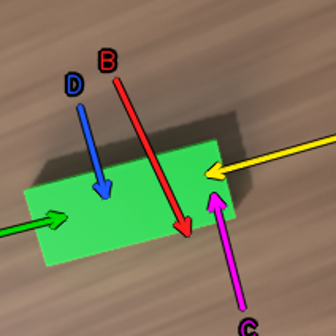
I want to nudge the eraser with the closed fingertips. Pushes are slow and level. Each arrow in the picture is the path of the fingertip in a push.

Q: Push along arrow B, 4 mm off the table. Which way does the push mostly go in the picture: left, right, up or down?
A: down

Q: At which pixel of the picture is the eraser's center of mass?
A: [131, 201]

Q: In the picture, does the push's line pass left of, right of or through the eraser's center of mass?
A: Right of it

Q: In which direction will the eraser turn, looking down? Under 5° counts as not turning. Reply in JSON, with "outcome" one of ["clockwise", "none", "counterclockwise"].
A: {"outcome": "clockwise"}
